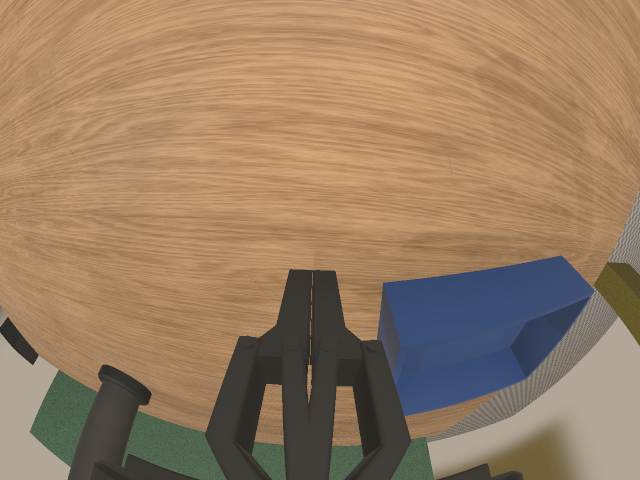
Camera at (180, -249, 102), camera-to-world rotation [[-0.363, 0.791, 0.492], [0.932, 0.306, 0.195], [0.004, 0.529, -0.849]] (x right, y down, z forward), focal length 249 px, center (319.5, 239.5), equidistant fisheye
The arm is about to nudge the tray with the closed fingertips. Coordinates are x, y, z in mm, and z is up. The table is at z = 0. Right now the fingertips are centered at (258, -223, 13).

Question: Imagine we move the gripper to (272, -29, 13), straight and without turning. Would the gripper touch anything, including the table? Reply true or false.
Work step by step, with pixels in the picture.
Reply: Path of the gripper's tip: (311, 287) to (511, 343)
Height above the table: 13 mm to 13 mm
After 27 mm, a finger hits the tray at (401, 346).
Answer: true

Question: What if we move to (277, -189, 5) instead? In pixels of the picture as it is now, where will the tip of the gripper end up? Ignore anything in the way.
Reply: (355, 314)

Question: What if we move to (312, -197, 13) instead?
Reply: (320, 353)
